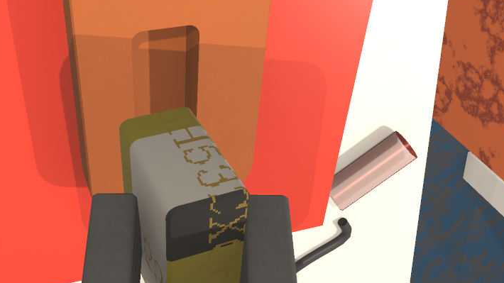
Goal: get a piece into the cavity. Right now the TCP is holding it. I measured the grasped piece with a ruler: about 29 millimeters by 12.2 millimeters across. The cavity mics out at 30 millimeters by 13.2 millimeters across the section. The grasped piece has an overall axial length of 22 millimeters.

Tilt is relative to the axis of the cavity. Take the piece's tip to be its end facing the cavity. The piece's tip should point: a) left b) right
b
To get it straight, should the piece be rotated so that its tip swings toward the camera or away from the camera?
Away from the camera
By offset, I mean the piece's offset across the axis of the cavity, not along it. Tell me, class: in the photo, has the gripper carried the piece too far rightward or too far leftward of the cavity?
It has carried it too far leftward.
